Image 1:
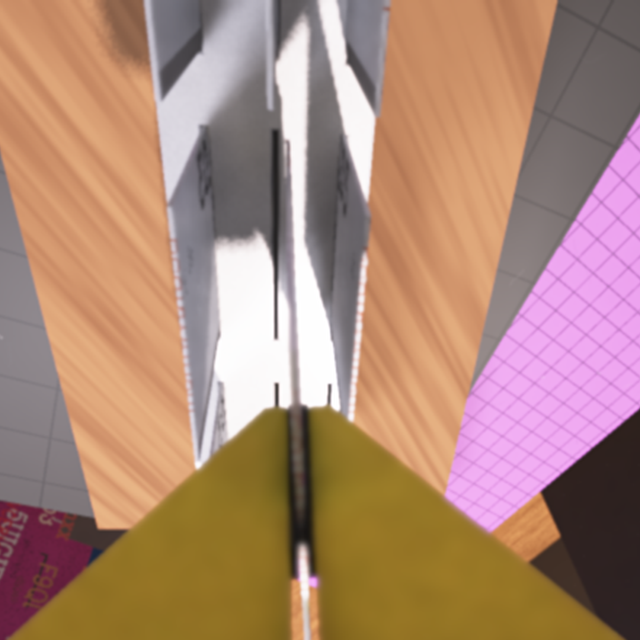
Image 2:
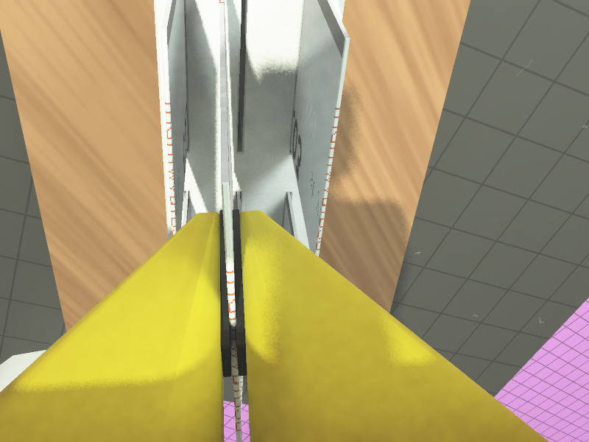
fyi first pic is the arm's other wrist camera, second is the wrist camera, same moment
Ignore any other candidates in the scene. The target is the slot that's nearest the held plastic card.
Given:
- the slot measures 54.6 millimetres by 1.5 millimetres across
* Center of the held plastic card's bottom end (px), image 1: (293,258)
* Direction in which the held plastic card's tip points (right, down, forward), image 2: [-0.10, -0.61, 0.79]
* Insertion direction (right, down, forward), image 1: [-0.10, -0.61, 0.79]
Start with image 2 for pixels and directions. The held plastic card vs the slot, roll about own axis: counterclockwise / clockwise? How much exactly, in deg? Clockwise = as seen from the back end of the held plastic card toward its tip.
Counterclockwise, 3 degrees
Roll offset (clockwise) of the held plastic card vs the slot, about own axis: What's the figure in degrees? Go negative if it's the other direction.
-3
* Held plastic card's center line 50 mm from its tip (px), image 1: (297,374)
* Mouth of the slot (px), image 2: (242,64)
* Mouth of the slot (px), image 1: (275,246)
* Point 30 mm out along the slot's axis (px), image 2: (247,116)
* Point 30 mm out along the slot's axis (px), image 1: (274,301)
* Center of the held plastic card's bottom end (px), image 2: (226,83)
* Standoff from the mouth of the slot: 10.0 mm
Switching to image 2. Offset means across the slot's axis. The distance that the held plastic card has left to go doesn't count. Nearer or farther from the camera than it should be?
farther
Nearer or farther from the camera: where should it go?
nearer
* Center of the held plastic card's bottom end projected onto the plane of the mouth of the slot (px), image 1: (293,242)
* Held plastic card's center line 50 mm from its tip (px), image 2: (229,196)
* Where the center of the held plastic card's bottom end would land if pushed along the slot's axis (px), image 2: (225,68)
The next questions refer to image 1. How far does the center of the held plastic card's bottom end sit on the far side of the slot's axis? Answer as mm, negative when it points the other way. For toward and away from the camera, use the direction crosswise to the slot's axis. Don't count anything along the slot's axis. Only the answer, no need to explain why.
-1.2
